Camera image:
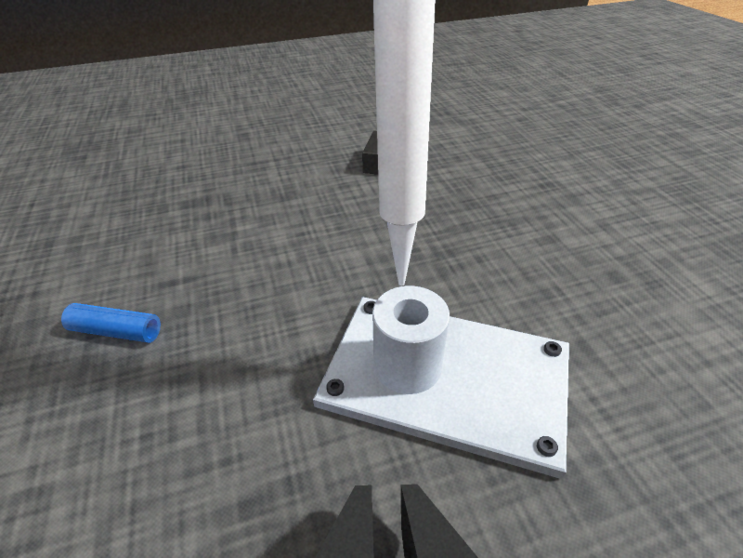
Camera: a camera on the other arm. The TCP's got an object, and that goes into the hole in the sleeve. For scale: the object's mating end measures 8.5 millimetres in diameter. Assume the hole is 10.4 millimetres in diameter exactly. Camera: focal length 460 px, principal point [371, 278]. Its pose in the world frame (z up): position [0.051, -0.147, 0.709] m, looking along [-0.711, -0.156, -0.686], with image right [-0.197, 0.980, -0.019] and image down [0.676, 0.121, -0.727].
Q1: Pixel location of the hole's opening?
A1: [410, 311]
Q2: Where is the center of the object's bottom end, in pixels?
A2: [401, 283]
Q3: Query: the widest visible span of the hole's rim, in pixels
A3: 35 px
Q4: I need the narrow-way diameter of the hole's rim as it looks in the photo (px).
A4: 26 px
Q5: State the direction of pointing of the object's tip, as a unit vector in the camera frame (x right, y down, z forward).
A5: [0.04, 0.75, 0.66]
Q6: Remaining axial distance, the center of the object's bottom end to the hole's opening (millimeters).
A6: 7.1 mm
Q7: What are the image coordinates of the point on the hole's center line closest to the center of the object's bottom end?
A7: [411, 294]
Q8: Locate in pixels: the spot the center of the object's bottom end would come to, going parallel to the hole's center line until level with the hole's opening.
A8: [400, 300]
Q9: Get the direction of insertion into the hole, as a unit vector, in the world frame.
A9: [0.00, 0.00, -1.00]
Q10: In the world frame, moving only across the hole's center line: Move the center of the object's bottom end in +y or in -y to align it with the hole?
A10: +y
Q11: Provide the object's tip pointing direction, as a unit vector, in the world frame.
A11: [0.03, 0.02, -1.00]
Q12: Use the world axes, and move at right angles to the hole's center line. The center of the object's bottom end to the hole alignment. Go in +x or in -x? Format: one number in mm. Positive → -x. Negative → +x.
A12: -3.9
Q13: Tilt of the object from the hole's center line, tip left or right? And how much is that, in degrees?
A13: right, 1°
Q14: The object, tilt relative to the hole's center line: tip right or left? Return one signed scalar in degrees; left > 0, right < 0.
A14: -1
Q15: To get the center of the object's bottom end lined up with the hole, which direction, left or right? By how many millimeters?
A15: right, 3.1 mm
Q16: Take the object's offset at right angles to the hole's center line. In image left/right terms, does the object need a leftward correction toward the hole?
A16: No
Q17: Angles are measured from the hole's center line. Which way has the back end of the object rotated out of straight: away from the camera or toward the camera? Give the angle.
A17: Away from the camera, 2°
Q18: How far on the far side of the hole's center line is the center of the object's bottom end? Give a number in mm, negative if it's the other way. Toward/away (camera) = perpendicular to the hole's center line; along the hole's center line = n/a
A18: 4.2
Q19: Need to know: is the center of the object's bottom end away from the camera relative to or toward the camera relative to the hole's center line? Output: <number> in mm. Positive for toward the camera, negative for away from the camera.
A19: -4.2
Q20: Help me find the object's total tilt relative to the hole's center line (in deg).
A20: 2°
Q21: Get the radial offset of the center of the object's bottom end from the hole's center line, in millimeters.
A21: 5.3 mm
